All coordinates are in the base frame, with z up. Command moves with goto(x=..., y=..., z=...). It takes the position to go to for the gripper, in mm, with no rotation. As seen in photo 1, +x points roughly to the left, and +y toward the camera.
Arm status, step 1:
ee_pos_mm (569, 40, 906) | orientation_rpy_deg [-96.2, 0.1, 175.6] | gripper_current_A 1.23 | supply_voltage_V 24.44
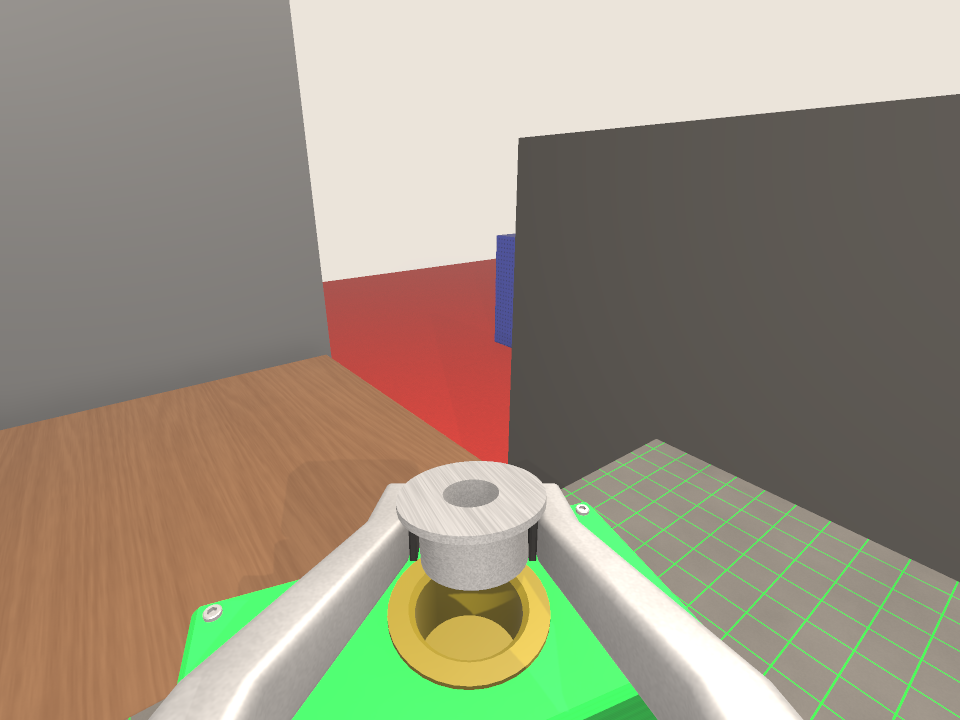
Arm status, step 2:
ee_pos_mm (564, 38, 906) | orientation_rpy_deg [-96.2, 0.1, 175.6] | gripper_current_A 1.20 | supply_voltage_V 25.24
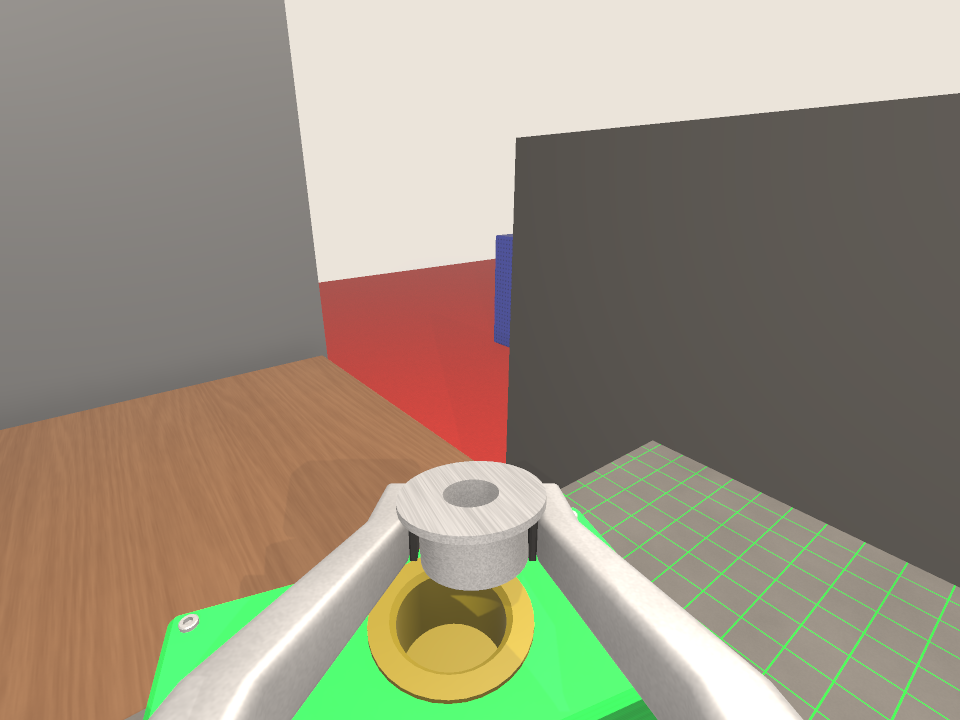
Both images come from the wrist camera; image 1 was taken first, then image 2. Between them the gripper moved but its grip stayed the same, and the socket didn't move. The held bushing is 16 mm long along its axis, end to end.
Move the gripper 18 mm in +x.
goto(x=582, y=38, z=906)

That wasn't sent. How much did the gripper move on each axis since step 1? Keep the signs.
(-5, -2, 0)
